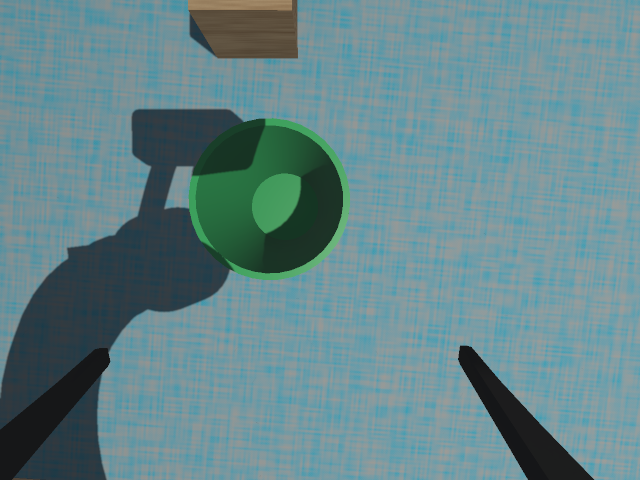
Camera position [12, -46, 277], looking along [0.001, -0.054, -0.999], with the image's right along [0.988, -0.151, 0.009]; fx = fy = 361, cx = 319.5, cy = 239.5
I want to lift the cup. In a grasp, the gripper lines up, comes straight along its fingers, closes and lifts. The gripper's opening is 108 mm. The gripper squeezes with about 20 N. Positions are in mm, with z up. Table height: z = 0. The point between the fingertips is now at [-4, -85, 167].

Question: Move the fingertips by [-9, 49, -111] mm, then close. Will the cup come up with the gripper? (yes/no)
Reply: yes

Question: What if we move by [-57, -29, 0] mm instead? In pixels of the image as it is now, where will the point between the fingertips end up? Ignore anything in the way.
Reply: [119, 472]

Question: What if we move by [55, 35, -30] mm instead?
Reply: [417, 215]

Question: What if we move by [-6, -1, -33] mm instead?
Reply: [276, 328]

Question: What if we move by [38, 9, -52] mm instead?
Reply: [374, 278]

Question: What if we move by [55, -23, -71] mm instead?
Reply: [410, 330]

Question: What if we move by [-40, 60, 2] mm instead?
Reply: [116, 178]

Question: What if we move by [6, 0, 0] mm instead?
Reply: [302, 350]
